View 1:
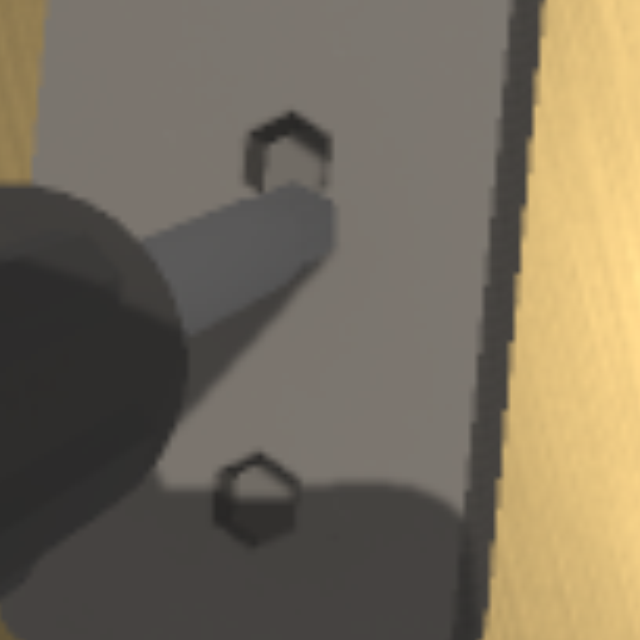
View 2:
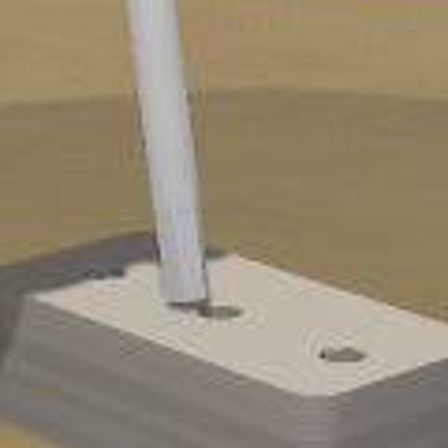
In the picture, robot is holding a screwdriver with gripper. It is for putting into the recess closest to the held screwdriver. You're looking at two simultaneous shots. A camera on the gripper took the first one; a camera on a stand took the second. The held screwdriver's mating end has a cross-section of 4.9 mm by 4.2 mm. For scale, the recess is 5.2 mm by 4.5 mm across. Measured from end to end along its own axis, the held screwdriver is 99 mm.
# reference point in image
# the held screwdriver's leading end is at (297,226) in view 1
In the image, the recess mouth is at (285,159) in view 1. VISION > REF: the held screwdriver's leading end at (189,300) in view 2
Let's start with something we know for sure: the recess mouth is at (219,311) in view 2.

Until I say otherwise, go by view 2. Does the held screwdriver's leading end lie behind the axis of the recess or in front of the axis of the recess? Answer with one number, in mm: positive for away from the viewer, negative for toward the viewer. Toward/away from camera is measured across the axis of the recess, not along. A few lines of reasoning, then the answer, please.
View 2: tip at (189,300), recess at (219,311)
View 1: tip at (297,226), recess at (285,159)
Let g be the gap along the axis, d the offset away from view 2's camera, and s the offset to the right in view 2
s ≈ -3.2 mm
In view 2 it looks 1.2 mm out along the axis: 0.95 g + 0.32 d = 1.2
In view 1 it looks 2.6 mm across the axis (down is positive): 0.98 d - 0.2 s = 2.6
Solving: g = 0.6 mm, d = 2.0 mm
=> 2.0
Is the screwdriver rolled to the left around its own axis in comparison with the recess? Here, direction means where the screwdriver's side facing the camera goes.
no
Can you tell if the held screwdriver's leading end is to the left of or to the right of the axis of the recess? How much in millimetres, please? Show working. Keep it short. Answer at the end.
Tip at (189,300), recess at (219,311)
Gap along the axis ≈ 0.6 mm
Pushed straight in, it lands at (189,305)
Its miss has a component of 30.6 px to the left
Scale that way ≈ 9.6 px/mm
Offset = 30.6 / 9.6 = 3.2 mm
=> 3.2 mm left
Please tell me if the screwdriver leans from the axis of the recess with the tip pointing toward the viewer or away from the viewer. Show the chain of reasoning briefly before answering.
If it were straight, the screwdriver would be seen about 72° from end-on
It's seen about 81° from end-on
Its tail end leans 81 - 72 = 9° away from the viewer, so its tip points toward the viewer
=> toward
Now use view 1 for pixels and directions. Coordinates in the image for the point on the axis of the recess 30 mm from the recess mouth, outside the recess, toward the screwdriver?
(161,76)
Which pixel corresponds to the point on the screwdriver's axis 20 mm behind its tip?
(209,267)
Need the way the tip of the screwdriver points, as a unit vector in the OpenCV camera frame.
[0.29, -0.18, 0.94]
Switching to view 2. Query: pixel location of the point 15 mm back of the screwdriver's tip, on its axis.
(171,159)
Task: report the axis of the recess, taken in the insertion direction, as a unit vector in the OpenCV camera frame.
[-0.01, 0.97, 0.22]
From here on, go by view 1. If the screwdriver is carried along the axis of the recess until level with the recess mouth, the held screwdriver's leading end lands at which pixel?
(299,227)
